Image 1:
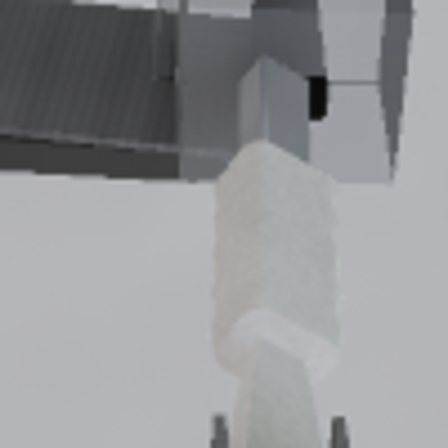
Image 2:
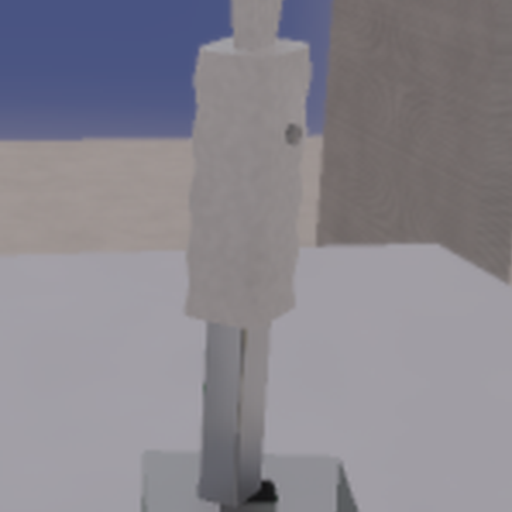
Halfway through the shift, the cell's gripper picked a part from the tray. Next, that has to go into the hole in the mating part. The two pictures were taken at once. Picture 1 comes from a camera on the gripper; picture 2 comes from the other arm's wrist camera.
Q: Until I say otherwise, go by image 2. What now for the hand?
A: Swing the part's rear end 3 degrees away from the camera, pivoting on its tip. Twist it 31 degrees counterclockwise, as seen from its rear end. Shift the part 1.4 mm right and 1.6 mm away from the camera. Then guide it straight in.
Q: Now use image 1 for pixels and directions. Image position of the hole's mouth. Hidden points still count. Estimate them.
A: [293, 98]
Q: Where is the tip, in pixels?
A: [274, 81]
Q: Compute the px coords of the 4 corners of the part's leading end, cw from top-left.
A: [262, 52], [311, 80], [286, 110], [238, 82]
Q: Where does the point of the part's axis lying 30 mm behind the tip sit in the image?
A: [275, 335]
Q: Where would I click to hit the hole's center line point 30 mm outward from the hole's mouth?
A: [319, 353]
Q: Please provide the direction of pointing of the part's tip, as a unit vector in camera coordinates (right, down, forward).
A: [0.08, -0.58, 0.81]
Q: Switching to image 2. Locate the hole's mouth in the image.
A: [249, 490]
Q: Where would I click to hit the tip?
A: [229, 494]
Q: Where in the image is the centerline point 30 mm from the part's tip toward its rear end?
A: [252, 77]
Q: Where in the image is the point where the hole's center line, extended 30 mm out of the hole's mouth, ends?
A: [272, 75]
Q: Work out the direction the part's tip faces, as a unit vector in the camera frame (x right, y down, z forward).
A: [-0.02, 0.94, 0.34]
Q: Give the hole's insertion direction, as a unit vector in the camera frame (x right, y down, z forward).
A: [-0.02, 0.96, 0.29]
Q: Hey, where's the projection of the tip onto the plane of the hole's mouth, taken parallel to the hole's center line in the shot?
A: [229, 497]
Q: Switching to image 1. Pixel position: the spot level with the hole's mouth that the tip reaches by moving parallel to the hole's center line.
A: [274, 79]
